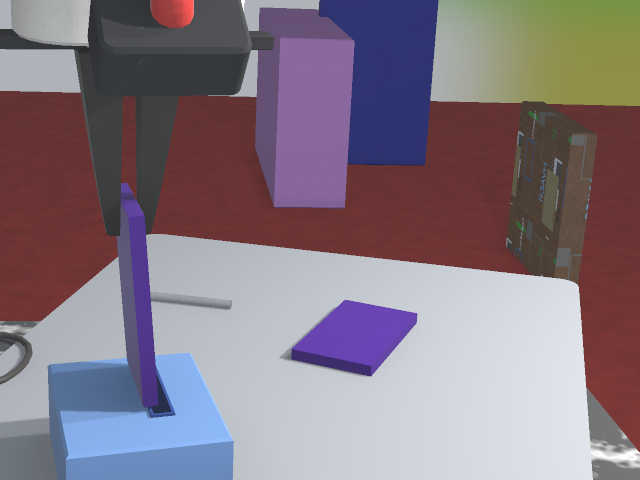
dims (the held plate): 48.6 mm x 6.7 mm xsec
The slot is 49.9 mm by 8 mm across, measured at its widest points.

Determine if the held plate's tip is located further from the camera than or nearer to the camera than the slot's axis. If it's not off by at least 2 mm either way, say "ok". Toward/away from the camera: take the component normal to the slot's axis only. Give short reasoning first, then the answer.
Bottom at (142, 382), slot at (153, 387)
Gap along the axis ≈ 1.5 mm
Pushed straight in, it lands at (142, 385)
Its miss has a component of 2.9 px further from the camera
Scale that way ≈ 0.97 px/mm
Offset = 2.9 / 0.97 = 3.0 mm
=> further

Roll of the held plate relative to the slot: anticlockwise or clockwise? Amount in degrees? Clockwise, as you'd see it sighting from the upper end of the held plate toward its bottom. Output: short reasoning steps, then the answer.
Across its bottom, its midline runs from (134, 383) to (149, 381)
Matched to the slot, that would run from (134, 383) to (149, 381)
So it's rolled about 0°
=> 0°

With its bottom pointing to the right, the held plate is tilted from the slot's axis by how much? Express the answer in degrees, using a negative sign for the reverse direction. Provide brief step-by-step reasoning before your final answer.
Bottom at (142, 382)
50 mm back along its center line: (134, 280)
If it were straight, that would be at (142, 279)
The difference has a component of 7.9 px to the left
At about 2.3 px/mm, that's 7.9 / 2.3 = 3.4 mm
Its upper end leans asin(3.4 / 50) = 4° that way, so its bottom points to the right
=> 4

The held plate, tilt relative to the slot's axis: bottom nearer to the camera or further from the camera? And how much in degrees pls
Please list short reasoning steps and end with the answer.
If it were straight, the held plate would be seen about 64° from end-on
It's seen about 63° from end-on
Its upper end leans 64 - 63 = 1° nearer to the camera, so its bottom points further from the camera
=> 1° further

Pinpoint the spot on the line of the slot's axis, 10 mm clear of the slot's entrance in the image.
(153, 367)

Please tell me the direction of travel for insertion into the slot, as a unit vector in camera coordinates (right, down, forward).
[-0.05, 0.95, 0.31]

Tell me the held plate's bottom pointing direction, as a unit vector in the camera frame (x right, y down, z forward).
[0.02, 0.94, 0.34]
